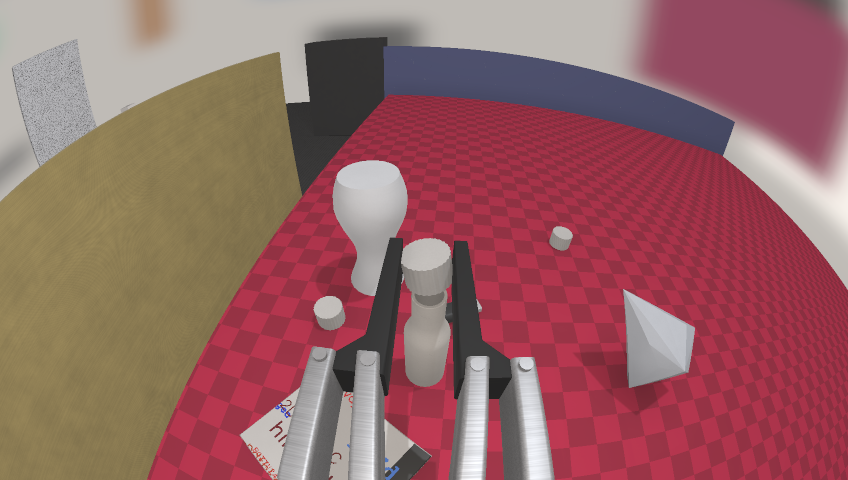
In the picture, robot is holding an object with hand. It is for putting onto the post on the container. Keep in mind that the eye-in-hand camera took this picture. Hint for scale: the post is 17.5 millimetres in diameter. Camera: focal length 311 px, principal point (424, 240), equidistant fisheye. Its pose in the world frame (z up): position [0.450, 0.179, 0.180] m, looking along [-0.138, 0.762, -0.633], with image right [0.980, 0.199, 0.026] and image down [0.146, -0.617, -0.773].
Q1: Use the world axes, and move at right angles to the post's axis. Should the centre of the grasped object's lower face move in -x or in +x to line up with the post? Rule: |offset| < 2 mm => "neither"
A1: neither

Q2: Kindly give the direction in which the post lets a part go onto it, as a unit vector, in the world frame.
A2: [0.00, 0.00, -1.00]

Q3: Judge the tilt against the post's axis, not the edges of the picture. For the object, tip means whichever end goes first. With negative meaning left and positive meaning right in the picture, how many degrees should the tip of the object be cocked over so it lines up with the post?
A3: -10°

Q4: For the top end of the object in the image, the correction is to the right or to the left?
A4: right

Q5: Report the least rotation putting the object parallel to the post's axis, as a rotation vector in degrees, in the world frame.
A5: [1, 10, 0]

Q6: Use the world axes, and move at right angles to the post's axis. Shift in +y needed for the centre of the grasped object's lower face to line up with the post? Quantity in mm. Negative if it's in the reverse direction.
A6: 0.0

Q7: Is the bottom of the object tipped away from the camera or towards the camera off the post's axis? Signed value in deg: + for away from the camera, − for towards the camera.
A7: -3

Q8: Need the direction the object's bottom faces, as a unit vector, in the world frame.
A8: [0.17, -0.02, -0.98]

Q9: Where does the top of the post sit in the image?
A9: (429, 294)

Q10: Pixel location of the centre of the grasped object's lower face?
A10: (429, 278)

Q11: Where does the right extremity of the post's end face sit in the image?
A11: (447, 295)

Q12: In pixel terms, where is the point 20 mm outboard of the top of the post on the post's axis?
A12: (431, 264)

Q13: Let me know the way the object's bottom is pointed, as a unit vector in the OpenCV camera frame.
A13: [0.14, 0.80, 0.58]

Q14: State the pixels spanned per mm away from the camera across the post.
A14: 1.6

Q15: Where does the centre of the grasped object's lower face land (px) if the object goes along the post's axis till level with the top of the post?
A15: (428, 294)

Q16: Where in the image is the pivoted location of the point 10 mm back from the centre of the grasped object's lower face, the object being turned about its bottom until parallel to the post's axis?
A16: (430, 262)

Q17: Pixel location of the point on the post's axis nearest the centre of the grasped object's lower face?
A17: (430, 278)
